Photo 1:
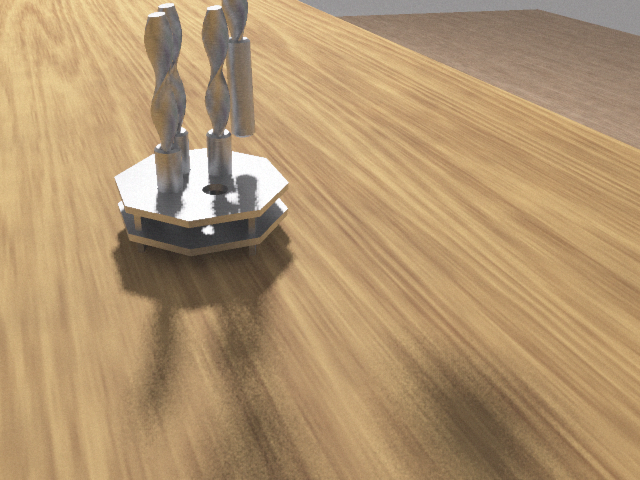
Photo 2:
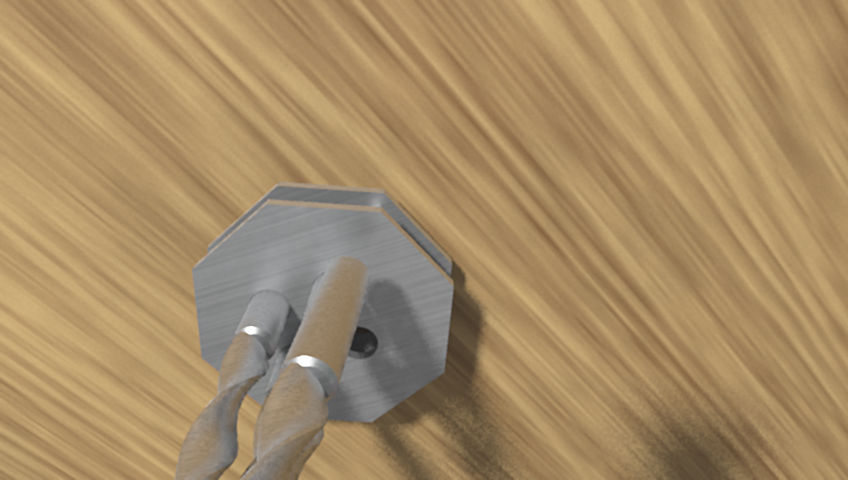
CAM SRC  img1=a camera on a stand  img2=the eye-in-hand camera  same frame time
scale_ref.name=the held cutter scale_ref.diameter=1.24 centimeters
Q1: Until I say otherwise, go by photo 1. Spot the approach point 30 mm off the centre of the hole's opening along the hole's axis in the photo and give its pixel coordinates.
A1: (212, 130)
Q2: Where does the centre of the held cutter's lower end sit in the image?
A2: (243, 134)
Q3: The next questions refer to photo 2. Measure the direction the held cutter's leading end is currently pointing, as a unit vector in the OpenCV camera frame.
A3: [0.06, -0.43, 0.90]
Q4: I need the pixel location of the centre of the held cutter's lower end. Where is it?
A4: (348, 274)
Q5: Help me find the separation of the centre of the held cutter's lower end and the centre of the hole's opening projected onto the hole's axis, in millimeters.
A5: 16.3
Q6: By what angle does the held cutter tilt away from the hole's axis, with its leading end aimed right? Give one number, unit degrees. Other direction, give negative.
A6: +4
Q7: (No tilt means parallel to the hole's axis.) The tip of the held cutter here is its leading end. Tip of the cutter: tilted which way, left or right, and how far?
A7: 4° to the right
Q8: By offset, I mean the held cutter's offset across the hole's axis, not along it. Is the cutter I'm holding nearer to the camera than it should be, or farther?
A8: It's nearer than it should be.
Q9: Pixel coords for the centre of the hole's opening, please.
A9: (358, 343)
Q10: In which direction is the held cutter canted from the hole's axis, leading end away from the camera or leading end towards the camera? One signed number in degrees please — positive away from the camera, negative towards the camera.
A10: 0
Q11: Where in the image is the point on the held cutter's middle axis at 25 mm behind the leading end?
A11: (329, 324)
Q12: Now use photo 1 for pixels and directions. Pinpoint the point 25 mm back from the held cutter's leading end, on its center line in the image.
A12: (240, 85)
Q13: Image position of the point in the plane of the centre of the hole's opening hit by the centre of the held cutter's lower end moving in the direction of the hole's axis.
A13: (243, 163)
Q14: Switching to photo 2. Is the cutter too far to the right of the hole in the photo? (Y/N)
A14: N
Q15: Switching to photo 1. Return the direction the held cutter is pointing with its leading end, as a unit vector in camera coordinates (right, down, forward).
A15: [0.01, 0.88, 0.47]
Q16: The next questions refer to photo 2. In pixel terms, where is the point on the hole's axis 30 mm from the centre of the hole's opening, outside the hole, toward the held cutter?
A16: (347, 406)
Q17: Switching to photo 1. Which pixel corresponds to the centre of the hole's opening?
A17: (215, 189)
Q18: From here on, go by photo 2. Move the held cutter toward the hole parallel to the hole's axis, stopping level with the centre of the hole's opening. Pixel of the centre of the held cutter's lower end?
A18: (354, 247)
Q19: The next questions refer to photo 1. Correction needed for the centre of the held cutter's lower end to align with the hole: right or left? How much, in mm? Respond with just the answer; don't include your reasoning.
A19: 14.7 mm left
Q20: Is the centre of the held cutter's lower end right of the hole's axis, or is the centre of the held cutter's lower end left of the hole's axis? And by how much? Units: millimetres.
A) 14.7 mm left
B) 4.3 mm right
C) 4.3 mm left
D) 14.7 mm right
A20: D
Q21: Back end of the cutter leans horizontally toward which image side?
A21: Left
